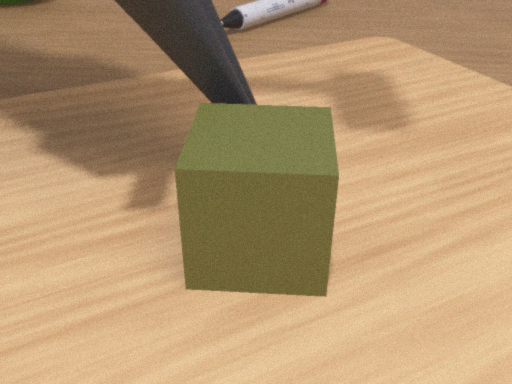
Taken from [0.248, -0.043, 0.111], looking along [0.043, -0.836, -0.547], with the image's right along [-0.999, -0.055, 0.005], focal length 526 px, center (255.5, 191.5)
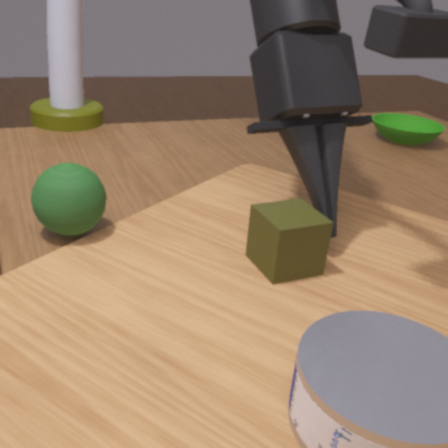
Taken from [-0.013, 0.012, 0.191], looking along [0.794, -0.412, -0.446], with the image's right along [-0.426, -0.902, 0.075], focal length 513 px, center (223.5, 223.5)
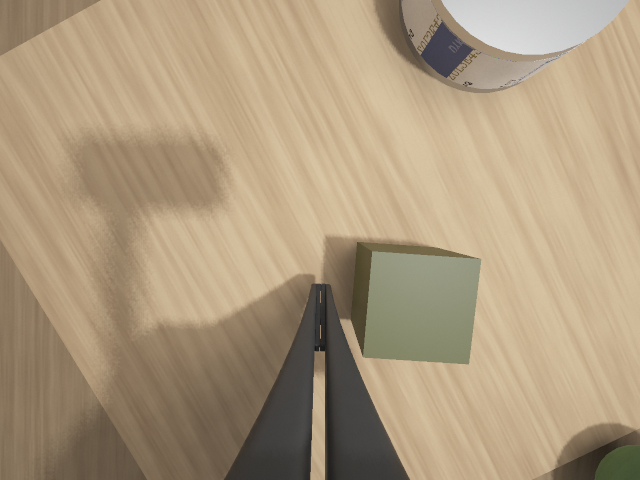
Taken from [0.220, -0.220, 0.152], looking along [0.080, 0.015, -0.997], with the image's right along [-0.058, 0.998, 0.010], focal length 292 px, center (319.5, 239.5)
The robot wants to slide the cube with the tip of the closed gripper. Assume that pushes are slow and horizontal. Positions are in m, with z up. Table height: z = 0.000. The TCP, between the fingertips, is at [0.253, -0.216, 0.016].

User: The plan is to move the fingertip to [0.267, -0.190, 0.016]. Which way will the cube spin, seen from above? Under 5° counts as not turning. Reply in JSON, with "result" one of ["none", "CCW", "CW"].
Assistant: {"result": "CCW"}

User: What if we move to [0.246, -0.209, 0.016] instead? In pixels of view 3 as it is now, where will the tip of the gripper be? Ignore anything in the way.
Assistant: [336, 272]
